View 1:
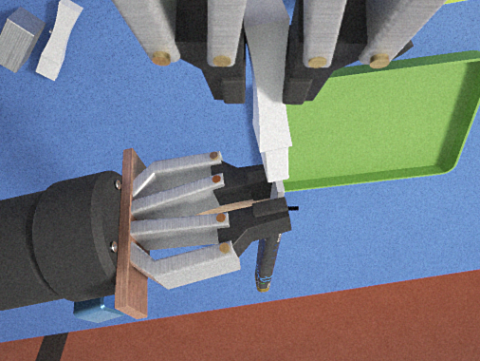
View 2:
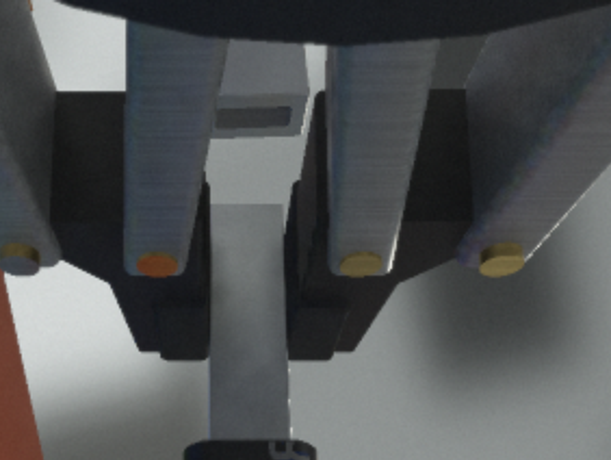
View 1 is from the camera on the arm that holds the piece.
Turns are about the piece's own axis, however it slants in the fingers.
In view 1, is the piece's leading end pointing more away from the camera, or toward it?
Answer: away
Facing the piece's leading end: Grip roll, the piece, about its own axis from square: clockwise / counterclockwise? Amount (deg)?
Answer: 10° clockwise
